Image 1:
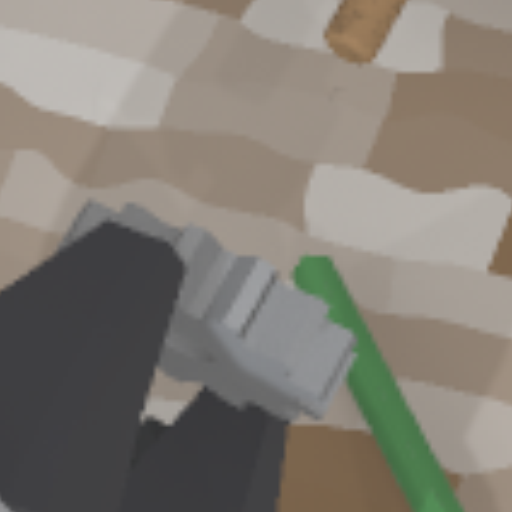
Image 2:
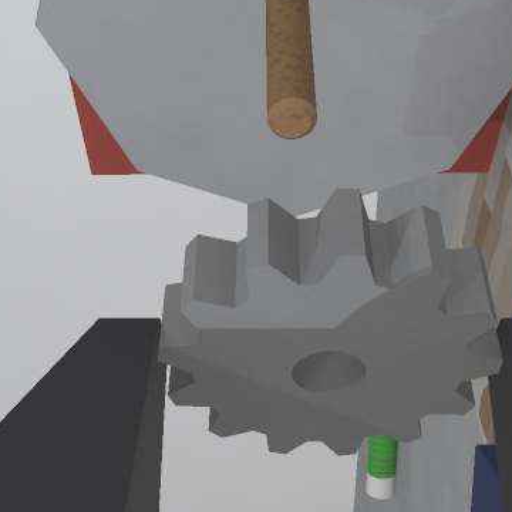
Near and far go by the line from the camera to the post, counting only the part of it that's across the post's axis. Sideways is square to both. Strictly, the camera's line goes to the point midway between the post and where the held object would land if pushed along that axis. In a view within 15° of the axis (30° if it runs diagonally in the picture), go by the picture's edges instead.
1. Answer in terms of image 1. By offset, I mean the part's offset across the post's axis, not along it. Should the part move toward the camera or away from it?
toward
